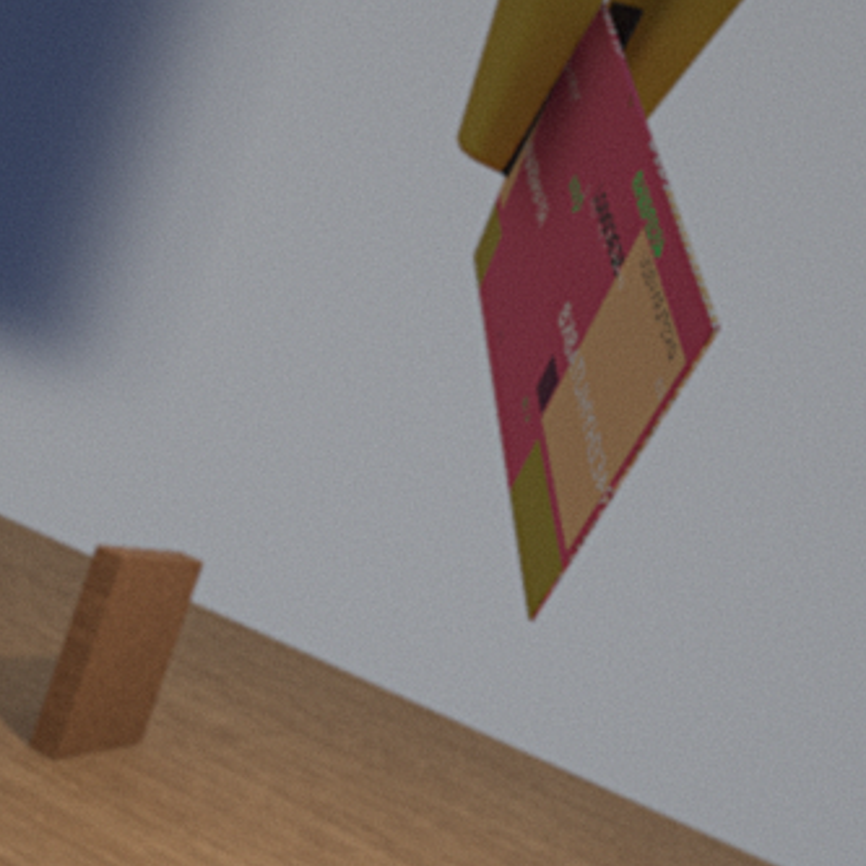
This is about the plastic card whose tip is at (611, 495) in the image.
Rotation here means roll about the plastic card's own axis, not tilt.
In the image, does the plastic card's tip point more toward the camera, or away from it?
toward
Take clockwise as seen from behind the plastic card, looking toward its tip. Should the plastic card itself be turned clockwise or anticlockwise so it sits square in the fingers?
anticlockwise
